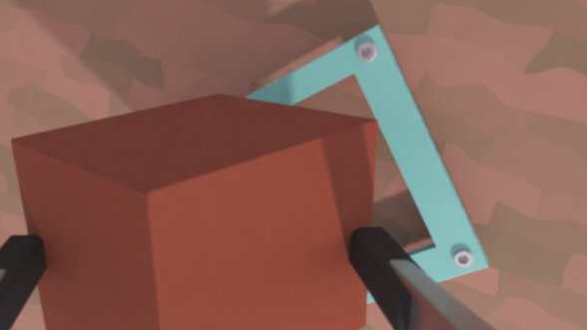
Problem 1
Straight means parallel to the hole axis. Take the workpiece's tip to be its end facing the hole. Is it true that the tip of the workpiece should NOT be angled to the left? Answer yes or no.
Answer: no
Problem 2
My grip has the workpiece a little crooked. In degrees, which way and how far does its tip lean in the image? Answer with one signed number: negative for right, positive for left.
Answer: -26°
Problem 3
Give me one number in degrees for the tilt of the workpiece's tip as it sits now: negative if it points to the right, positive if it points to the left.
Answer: -26°
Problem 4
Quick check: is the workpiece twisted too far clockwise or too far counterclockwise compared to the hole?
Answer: clockwise
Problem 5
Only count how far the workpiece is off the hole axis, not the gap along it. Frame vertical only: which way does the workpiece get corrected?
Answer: Toward the bottom
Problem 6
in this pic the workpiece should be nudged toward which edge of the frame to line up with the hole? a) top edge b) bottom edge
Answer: b
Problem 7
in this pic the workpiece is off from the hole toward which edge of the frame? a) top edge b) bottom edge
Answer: a
